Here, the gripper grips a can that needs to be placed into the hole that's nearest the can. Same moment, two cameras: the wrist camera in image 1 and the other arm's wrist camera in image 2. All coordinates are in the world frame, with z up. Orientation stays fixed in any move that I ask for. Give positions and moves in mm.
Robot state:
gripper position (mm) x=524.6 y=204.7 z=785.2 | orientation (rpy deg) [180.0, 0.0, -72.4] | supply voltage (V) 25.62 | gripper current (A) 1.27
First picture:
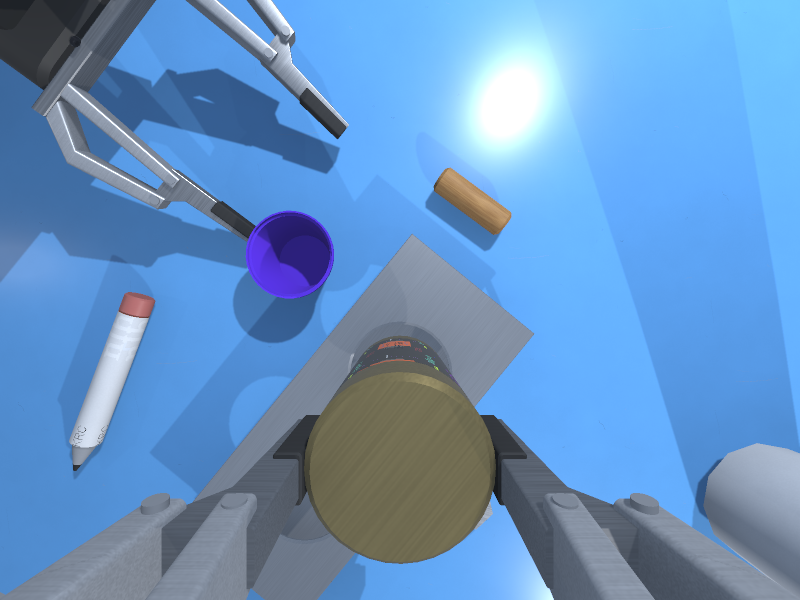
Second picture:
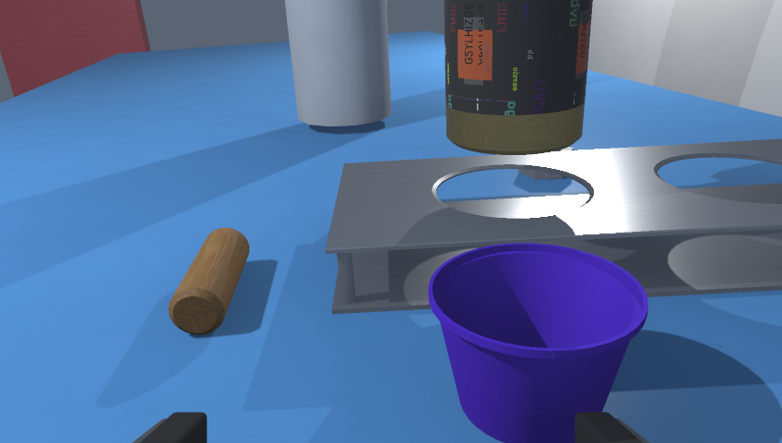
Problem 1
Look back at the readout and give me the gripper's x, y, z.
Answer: x=524.6 y=204.7 z=785.2
